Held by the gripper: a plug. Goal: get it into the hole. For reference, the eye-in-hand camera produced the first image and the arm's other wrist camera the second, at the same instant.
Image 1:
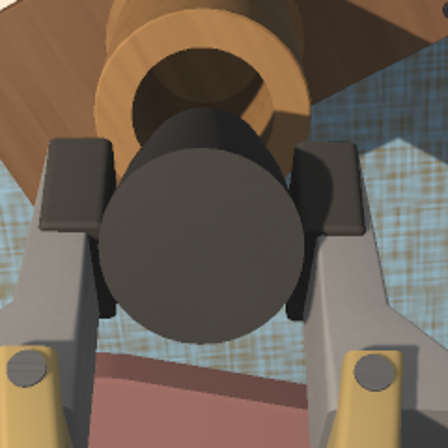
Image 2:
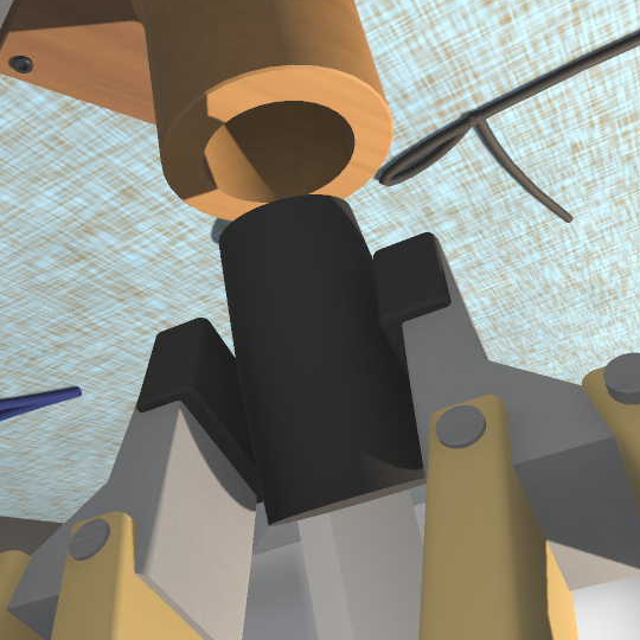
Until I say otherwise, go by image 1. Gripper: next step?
Swing the plug's rear end 10° away from the viewer, pivoting on its tip. Move the plug 0.7 mm to the left and 3.0 mm toward the viewer. Then push it straight in.
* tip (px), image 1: (205, 169)
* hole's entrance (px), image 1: (202, 116)
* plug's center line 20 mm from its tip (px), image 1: (203, 203)
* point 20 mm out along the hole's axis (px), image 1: (201, 162)
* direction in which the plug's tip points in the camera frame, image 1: [0.00, -0.29, 0.96]
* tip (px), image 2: (285, 229)
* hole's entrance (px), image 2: (280, 156)
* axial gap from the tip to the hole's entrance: 16.0 mm
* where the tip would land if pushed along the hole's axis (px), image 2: (268, 147)
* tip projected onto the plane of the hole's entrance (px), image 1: (206, 132)
